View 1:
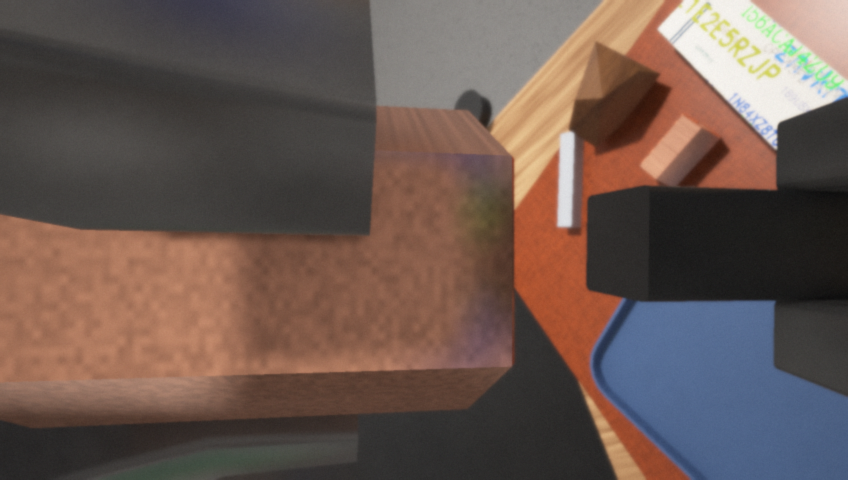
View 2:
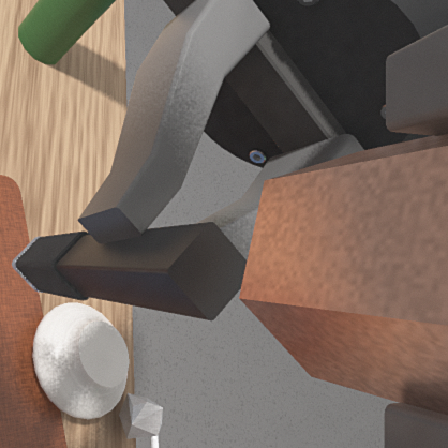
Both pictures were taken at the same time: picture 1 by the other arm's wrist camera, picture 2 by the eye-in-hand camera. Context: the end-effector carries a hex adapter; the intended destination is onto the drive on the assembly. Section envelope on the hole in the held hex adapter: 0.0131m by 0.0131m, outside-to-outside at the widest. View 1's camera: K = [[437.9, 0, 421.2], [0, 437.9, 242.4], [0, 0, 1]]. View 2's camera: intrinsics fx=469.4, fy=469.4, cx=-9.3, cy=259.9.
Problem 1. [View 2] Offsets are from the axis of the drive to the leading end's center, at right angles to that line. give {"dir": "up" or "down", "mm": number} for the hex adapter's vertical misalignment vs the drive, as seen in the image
{"dir": "up", "mm": 1.7}
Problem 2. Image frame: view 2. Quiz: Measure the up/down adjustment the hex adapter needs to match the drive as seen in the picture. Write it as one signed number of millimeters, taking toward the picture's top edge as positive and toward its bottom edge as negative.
-1.7 mm
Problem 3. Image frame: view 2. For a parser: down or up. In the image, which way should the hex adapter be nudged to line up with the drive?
down
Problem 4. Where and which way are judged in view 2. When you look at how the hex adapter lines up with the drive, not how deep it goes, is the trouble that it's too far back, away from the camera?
Yes
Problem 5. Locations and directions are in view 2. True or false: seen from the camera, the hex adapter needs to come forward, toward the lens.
True
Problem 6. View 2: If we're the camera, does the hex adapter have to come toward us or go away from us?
toward us
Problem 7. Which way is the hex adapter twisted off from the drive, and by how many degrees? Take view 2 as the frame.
Clockwise, 28°
